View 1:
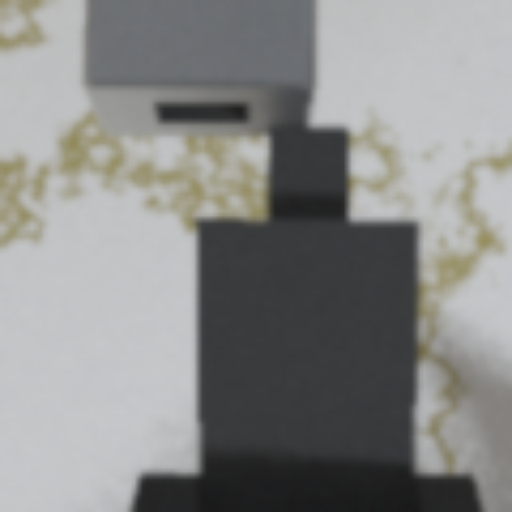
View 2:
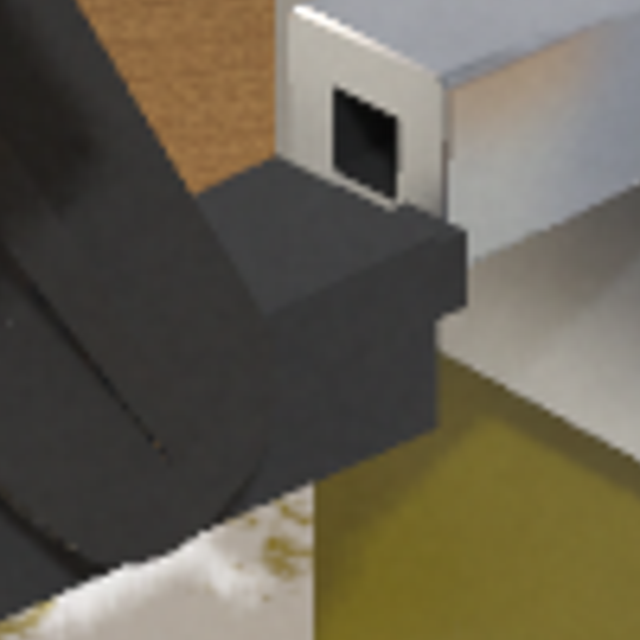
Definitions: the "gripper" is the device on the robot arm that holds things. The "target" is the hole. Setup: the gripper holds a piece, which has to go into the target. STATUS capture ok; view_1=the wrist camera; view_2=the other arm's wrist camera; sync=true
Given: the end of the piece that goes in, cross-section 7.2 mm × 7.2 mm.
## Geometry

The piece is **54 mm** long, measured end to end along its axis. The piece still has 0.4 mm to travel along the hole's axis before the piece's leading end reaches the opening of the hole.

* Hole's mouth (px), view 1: (202, 113)
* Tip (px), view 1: (308, 134)
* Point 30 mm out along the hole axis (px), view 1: (196, 465)
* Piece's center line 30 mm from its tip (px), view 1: (306, 471)
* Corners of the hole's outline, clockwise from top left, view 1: (152, 102), (249, 102), (250, 124), (158, 123)
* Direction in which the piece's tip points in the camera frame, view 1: [0.01, -0.97, 0.26]
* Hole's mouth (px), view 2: (364, 144)
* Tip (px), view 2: (438, 253)
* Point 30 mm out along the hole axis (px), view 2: (88, 264)
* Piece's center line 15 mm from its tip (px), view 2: (307, 314)
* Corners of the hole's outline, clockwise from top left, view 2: (331, 83), (399, 117), (397, 204), (331, 169)
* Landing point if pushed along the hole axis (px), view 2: (441, 251)
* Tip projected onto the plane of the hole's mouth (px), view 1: (308, 130)

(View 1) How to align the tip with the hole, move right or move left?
Left

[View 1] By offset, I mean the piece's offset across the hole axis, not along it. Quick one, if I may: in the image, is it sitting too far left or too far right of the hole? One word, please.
right

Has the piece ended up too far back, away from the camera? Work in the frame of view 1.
Yes

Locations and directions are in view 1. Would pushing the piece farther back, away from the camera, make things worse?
Yes
